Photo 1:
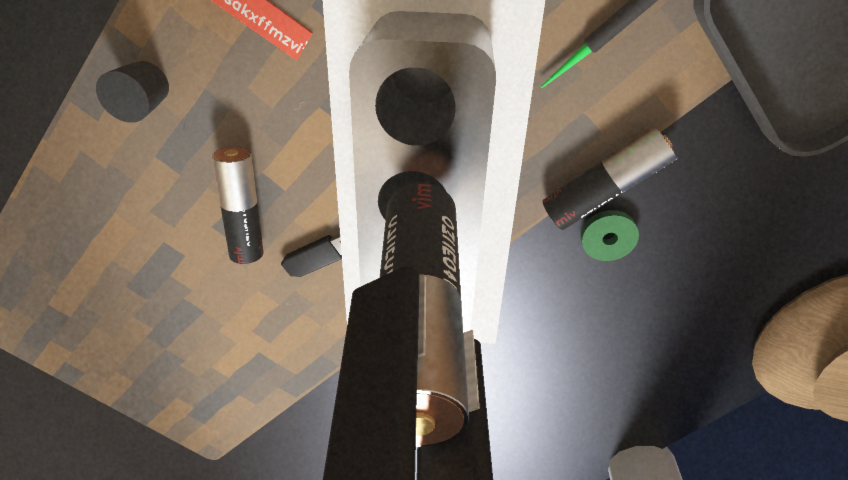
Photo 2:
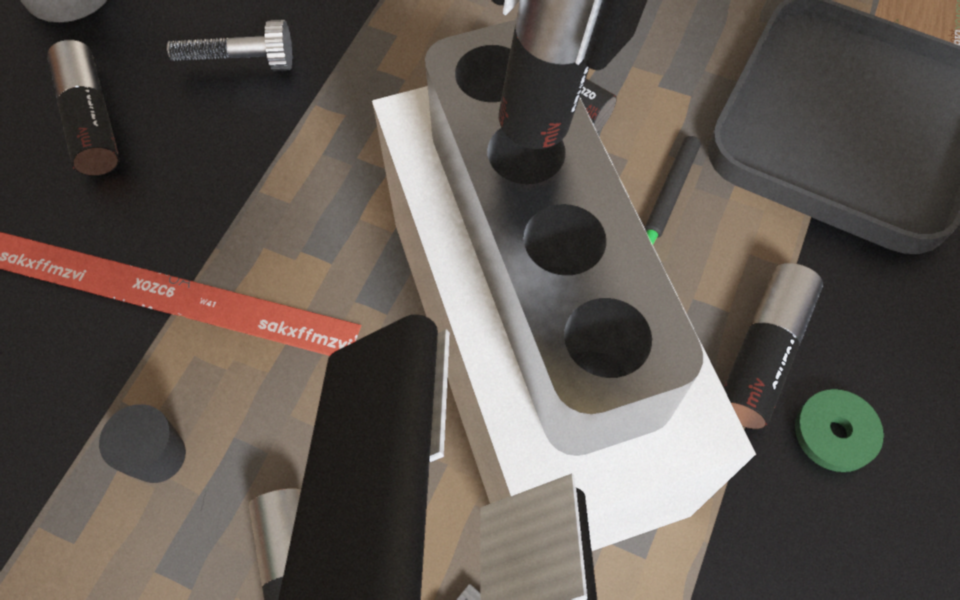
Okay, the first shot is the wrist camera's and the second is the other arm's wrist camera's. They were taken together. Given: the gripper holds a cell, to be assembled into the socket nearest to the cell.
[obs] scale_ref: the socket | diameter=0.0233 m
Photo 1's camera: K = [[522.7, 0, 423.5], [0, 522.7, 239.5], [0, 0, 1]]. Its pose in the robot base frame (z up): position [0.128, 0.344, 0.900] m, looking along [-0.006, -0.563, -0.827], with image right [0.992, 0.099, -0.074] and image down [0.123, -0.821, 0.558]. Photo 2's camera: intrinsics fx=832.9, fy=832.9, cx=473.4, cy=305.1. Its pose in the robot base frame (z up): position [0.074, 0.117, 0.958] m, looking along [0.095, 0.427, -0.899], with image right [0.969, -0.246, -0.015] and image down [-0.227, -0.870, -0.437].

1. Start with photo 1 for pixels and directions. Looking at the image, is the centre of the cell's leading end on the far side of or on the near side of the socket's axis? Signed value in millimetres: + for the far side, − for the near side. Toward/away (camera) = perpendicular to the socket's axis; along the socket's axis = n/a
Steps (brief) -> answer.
Photo 1: leading end at (421, 210), socket at (413, 203)
Photo 2: leading end at (534, 118), socket at (526, 151)
Let g be the gap along the axis, d the offset away from photo 1's camera, and s the offset to the right in photo 1
s ≈ 2.8 mm
In photo 1 it looks 1.7 mm out along the axis: 0.51 g + 0.86 d - 0.01 s = 1.7
In photo 2 it looks 9.5 mm out along the axis: 0.59 g - 0.77 d + 0.22 s = 9.5
Solving: g = 10.0 mm, d = -3.9 mm
=> -3.9

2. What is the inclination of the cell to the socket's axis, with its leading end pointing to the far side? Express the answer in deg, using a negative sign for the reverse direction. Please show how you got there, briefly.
If it were straight, the cell would be seen about 31° from end-on
It's seen about 37° from end-on
Its rear end leans 37 - 31 = 6° to the far side, so its leading end points to the near side
=> -6

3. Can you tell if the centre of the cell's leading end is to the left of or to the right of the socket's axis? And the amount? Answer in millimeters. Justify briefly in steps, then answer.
Leading end at (421, 210), socket at (413, 203)
Gap along the axis ≈ 10.0 mm
Pushed straight in, it lands at (423, 194)
Its miss has a component of 8.7 px right
Scale that way ≈ 3.12 px/mm
Offset = 8.7 / 3.12 = 2.8 mm
=> Right, 2.8 mm
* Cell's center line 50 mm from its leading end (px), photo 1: (418, 341)
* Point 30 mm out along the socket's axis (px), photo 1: (403, 258)
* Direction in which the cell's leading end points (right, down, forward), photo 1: [0.01, -0.64, 0.77]
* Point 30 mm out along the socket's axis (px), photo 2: (531, 83)
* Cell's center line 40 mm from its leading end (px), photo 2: (558, 24)
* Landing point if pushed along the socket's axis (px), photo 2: (532, 139)
